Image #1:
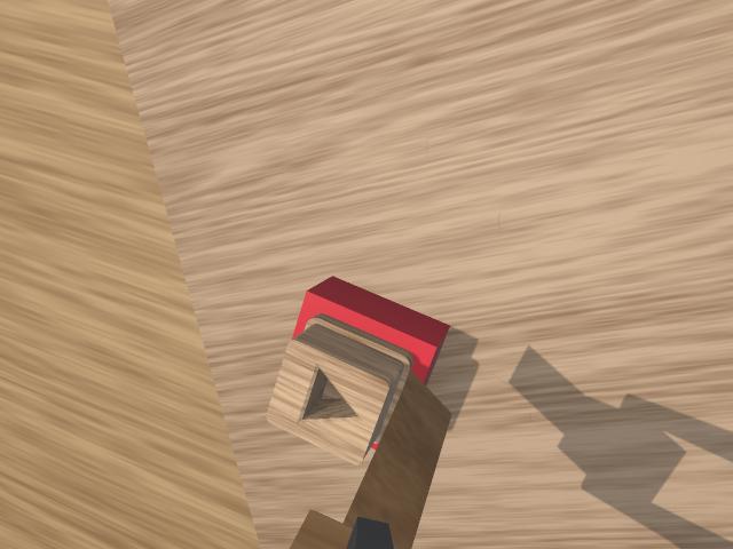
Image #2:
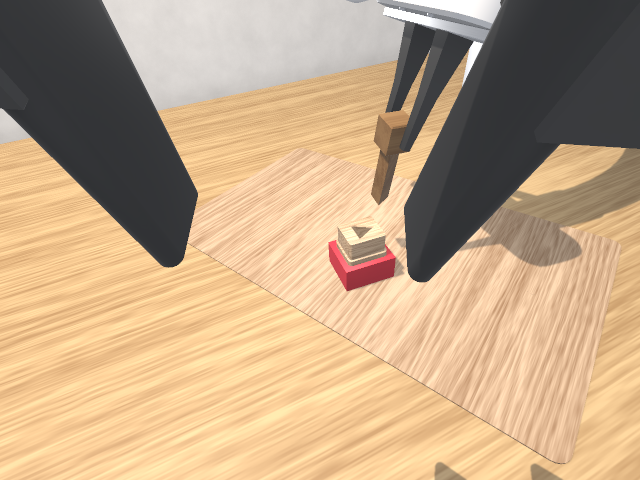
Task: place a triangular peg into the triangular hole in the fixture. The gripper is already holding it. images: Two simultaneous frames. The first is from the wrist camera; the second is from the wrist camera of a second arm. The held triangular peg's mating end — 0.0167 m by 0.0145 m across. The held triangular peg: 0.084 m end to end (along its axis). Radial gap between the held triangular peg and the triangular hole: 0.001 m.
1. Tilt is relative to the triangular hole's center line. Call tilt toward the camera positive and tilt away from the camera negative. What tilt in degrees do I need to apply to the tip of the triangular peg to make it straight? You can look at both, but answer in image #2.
+7°
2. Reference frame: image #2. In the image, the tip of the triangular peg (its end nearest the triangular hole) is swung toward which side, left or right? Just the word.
left
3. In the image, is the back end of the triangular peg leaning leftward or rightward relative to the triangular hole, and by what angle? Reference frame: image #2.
Rightward, 8°
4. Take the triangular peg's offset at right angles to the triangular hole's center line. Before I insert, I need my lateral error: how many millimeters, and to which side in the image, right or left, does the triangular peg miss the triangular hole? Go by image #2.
16 mm, right
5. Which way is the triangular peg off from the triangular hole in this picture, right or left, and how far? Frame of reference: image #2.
Right, 16 mm
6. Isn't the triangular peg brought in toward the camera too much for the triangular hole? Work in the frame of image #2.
No
